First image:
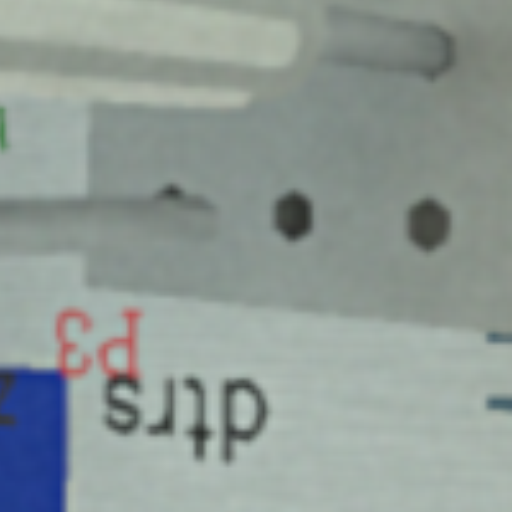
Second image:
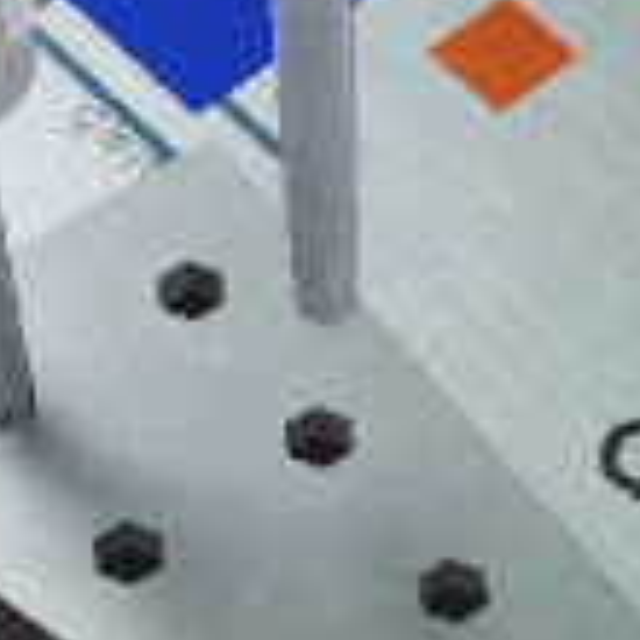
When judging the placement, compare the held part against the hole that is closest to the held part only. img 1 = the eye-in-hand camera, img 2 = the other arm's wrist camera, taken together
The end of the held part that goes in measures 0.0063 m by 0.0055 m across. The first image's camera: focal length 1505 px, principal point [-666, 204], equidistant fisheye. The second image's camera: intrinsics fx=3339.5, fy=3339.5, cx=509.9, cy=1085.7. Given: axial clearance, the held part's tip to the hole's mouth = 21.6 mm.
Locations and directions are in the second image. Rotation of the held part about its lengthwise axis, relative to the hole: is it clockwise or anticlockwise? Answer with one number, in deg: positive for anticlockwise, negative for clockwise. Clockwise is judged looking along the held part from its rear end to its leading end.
-1
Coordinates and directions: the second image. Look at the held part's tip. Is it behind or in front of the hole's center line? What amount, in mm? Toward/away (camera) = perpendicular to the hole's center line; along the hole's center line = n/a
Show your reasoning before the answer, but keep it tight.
The second image: leading end at [326, 301], hole at [319, 437]
The first image: leading end at [201, 221], hole at [293, 216]
Let g be the gap along the axis, d the offset away from the second image's camera, and s the offset to the right in the second image
s ≈ 1.2 mm
In the second image it looks 11.5 mm out along the axis: 0.58 g + 0.82 d = 11.5
In the first image it looks 11.9 mm out along the axis: 0.48 g - 0.69 d + 0.54 s = 11.9
Solving: g = 21.6 mm, d = -1.3 mm
Answer: In front, 1.3 mm
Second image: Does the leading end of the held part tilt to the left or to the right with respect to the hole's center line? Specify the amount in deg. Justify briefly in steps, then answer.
Leading end at [326, 301]
30 mm back along its center line: [315, 64]
If it were straight, that would be at [315, 64]
The difference has a component of 0.0 px to the right
At about 12.72 px/mm, that's 0.0 / 12.72 = 0.0 mm
Its rear end leans asin(0.0 / 30) = 0° that way
Answer: 0 deg
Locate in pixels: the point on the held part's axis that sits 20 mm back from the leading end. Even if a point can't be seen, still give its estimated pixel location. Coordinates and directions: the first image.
[111, 224]
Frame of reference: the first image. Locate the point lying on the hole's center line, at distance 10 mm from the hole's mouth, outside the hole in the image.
[257, 217]
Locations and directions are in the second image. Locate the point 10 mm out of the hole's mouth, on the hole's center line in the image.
[315, 372]
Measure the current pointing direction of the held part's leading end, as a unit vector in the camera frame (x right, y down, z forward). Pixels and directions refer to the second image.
[-0.02, 0.41, 0.91]
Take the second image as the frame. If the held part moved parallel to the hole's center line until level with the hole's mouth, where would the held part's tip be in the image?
[332, 447]
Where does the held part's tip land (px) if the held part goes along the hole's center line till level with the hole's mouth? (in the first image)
[283, 218]
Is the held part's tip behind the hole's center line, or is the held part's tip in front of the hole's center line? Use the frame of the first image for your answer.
Behind
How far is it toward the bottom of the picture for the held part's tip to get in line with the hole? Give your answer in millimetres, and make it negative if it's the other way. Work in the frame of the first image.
-0.3
